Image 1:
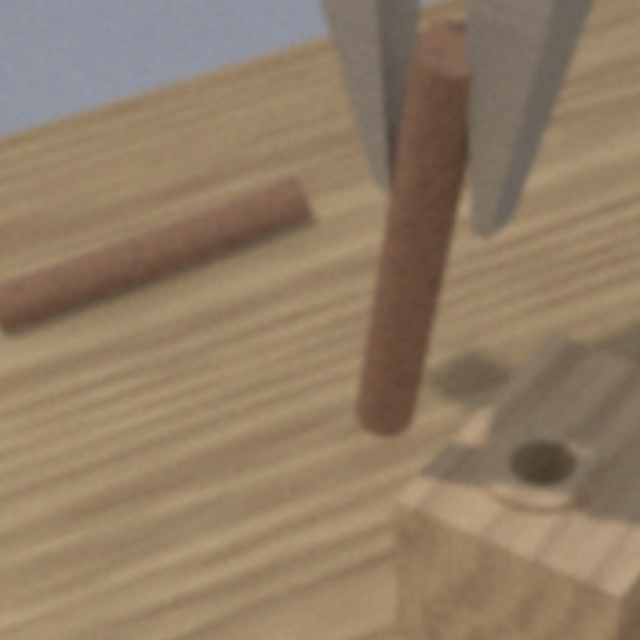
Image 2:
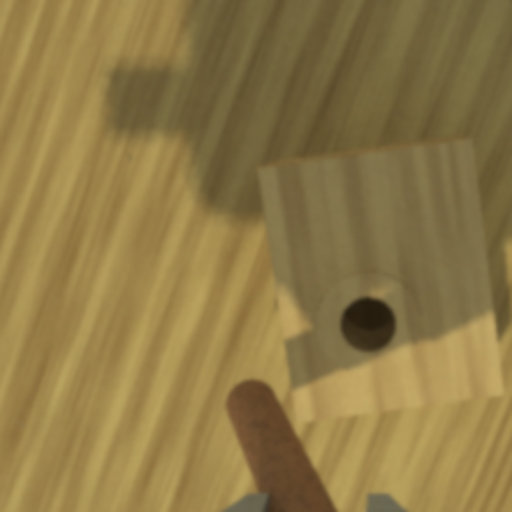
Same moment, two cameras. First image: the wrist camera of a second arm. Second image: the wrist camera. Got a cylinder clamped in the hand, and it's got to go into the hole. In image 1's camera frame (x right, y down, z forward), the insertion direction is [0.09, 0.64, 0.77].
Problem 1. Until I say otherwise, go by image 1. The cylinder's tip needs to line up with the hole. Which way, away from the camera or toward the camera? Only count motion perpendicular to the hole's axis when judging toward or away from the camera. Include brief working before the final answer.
Leading end at [384, 412], hole at [542, 462]
Gap along the axis ≈ 7.4 mm
Pushed straight in, it lands at [385, 449]
Its miss has a component of 14.2 px away from the camera
Scale that way ≈ 4.29 px/mm
Offset = 14.2 / 4.29 = 3.3 mm
Answer: Toward
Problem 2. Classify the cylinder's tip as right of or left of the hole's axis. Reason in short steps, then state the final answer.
Leading end at [384, 412], hole at [542, 462]
Gap along the axis ≈ 7.4 mm
Pushed straight in, it lands at [385, 449]
Its miss has a component of 157.5 px left
Scale that way ≈ 6.45 px/mm
Offset = 157.5 / 6.45 = 24.4 mm
Answer: Left
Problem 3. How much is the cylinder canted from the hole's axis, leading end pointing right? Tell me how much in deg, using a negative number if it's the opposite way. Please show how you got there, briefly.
Leading end at [384, 412]
50 mm back along its center line: [428, 178]
If it were straight, that would be at [375, 117]
The difference has a component of 56.0 px right
At about 7.72 px/mm, that's 56.0 / 7.72 = 7.3 mm
Its back end leans asin(7.3 / 50) = 8° that way, so its leading end points left
Answer: -8
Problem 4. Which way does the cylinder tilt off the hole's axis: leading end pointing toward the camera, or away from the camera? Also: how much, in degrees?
Away, 13°
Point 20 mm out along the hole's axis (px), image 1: [549, 359]
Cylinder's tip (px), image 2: [251, 403]
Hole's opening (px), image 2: [368, 324]
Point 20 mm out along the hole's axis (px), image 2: [367, 346]
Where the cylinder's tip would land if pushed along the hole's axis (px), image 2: [255, 393]
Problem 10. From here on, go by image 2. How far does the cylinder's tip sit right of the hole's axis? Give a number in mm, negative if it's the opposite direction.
-20.9
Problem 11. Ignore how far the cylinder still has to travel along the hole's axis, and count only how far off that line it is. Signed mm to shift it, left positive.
-20.9 mm
